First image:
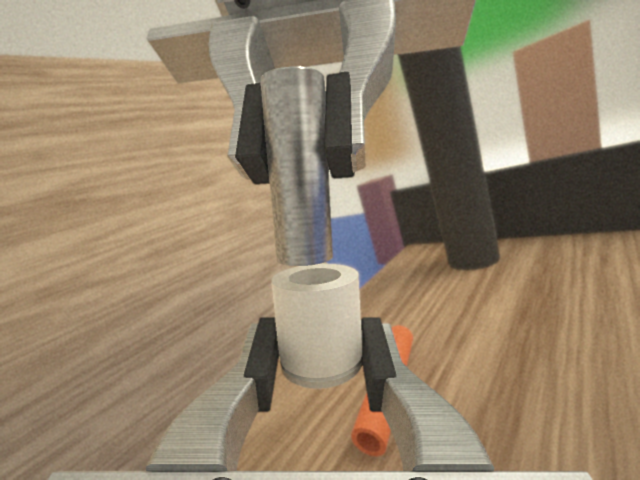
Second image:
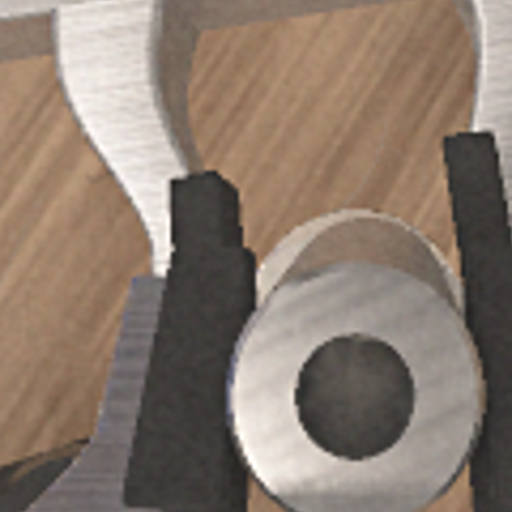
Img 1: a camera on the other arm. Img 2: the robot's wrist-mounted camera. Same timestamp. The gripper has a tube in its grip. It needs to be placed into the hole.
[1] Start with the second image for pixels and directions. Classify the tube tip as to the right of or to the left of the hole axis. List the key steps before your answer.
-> Tip at (366, 302), hole at (354, 362)
Gap along the axis ≈ 7.9 mm
Pushed straight in, it lands at (366, 291)
Its miss has a component of 11.3 px to the right
Scale that way ≈ 9.37 px/mm
Offset = 11.3 / 9.37 = 1.2 mm
Answer: right
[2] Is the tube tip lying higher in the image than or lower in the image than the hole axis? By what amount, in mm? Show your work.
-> Tip at (366, 302), hole at (354, 362)
Gap along the axis ≈ 7.9 mm
Pushed straight in, it lands at (366, 291)
Its miss has a component of 70.2 px toward the top of the picture
Scale that way ≈ 9.71 px/mm
Offset = 70.2 / 9.71 = 7.2 mm
Answer: 7.2 mm higher
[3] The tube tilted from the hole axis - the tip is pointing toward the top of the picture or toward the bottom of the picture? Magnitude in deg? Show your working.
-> Tip at (366, 302)
30 mm back along its center line: (360, 349)
If it were straight, that would be at (368, 354)
The difference has a component of 5.4 px toward the top of the picture
At about 13.22 px/mm, that's 5.4 / 13.22 = 0.4 mm
Its tail end leans asin(0.4 / 30) = 1° that way, so its tip points toward the bottom of the picture
Answer: 1 deg down
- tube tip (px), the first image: (304, 257)
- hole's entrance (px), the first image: (314, 275)
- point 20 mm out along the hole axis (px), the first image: (309, 213)
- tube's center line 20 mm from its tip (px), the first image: (300, 189)
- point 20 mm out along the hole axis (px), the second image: (353, 402)
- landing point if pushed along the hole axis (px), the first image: (306, 283)
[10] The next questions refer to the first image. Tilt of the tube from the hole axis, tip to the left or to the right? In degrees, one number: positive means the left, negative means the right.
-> +1
